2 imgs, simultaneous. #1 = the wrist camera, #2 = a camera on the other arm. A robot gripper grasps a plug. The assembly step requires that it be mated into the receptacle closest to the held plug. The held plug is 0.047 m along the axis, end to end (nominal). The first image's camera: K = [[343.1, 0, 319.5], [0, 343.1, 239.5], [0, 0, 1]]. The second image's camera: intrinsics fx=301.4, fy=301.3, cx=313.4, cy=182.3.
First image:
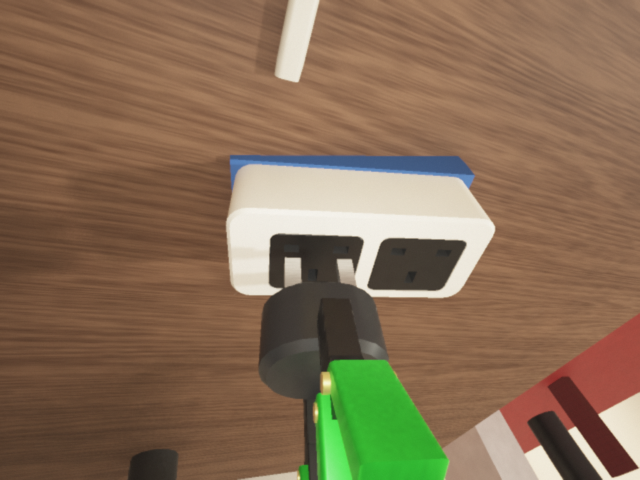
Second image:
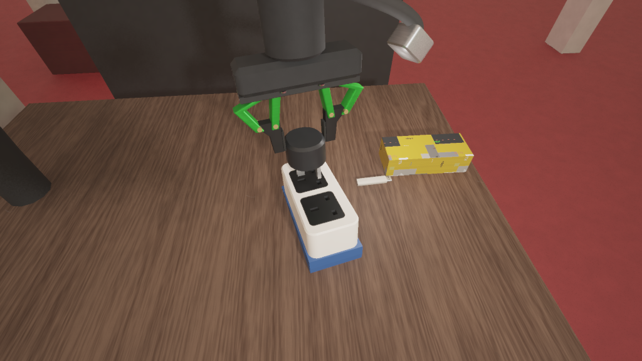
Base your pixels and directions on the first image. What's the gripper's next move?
It's lined up and straight, so slide it straight in.
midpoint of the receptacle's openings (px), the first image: (314, 264)
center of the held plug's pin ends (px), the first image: (315, 276)
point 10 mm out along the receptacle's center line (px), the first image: (315, 280)
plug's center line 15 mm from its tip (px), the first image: (318, 303)
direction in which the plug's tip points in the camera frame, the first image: [-0.08, -0.67, 0.74]
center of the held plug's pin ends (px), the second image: (307, 173)
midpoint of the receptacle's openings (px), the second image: (307, 178)
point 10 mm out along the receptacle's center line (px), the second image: (307, 171)
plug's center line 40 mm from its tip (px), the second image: (304, 142)
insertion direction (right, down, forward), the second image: [0.06, 0.76, 0.65]
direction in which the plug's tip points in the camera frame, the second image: [0.06, 0.76, 0.65]
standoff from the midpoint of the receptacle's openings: 7.5 mm
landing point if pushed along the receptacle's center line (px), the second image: (307, 178)
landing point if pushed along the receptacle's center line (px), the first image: (314, 264)
